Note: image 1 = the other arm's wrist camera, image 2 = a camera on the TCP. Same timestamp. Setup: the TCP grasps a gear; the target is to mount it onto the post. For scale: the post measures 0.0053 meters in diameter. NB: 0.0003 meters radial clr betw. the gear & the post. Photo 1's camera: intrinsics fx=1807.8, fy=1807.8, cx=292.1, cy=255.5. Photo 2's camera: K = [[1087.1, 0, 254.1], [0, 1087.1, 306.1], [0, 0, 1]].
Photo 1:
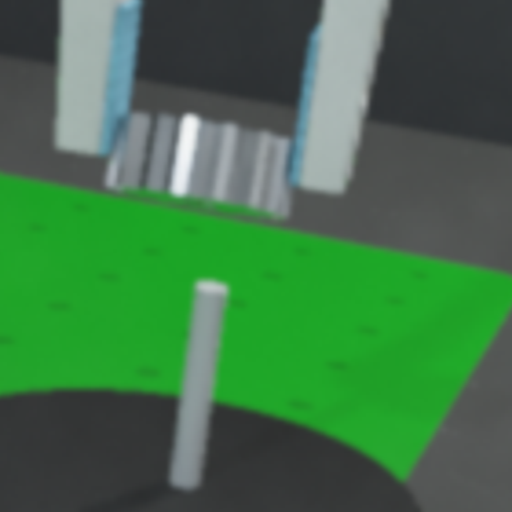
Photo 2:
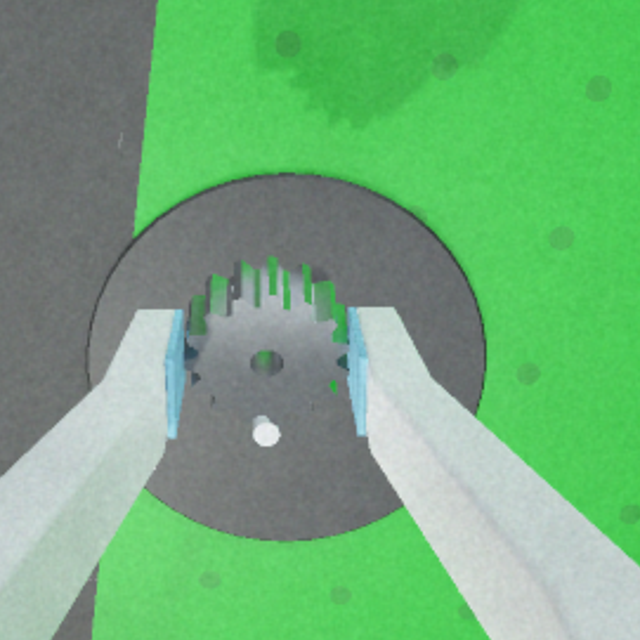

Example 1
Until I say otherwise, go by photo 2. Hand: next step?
Swing the gear's back end 16° closer to the camera, pivoting on its leading end. Move the gear 33.3 mm farther from the camera. Then guide it straight on.
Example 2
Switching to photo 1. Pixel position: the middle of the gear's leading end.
(197, 202)
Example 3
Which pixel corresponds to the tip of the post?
(211, 287)
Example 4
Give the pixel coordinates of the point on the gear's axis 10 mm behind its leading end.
(208, 139)
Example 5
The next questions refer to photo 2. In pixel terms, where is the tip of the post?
(266, 434)
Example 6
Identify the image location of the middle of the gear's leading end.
(266, 323)
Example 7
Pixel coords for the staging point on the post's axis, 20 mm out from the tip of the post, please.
(267, 482)
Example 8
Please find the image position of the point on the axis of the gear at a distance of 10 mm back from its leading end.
(266, 358)
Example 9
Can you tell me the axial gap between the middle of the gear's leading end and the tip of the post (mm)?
21.9 mm
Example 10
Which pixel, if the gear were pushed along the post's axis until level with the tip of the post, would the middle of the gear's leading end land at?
(265, 283)
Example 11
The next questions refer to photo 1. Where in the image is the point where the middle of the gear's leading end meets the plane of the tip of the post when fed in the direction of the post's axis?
(179, 336)
